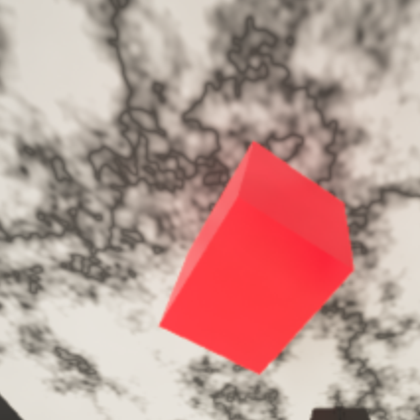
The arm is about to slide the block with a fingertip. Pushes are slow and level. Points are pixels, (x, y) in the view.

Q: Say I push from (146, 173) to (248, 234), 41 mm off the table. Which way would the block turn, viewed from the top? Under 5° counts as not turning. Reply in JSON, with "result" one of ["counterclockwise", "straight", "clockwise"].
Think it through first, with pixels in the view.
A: In the view, it goes mostly right.
The center of mass is at (256, 260). Projected to the push's height, it's at (252, 285).
The push's line passes above the center of mass.
Pushing right, above the center of mass, turns it clockwise.
Answer: {"result": "clockwise"}
